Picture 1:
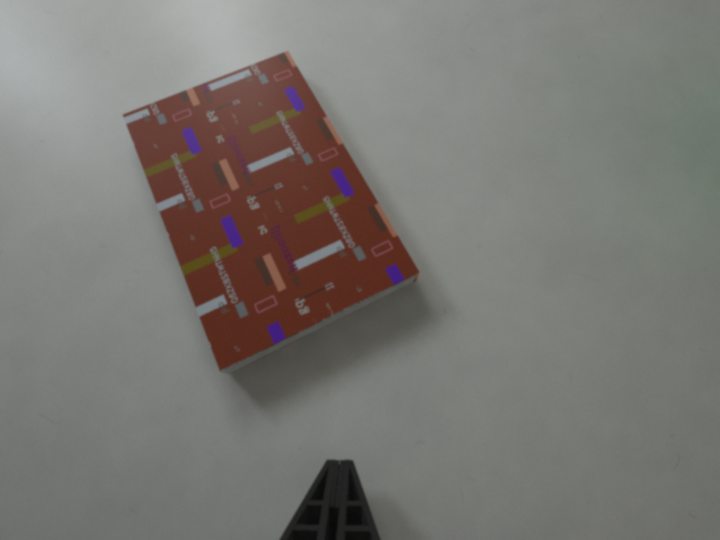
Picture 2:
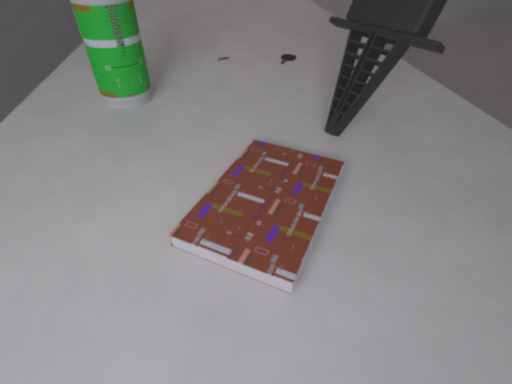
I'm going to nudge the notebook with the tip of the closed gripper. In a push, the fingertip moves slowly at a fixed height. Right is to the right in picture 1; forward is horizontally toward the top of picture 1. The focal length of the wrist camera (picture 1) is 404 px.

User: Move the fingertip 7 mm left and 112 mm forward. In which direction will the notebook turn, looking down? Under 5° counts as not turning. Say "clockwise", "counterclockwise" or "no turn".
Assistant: counterclockwise

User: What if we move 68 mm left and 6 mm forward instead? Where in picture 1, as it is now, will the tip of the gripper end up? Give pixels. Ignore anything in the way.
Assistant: (171, 463)
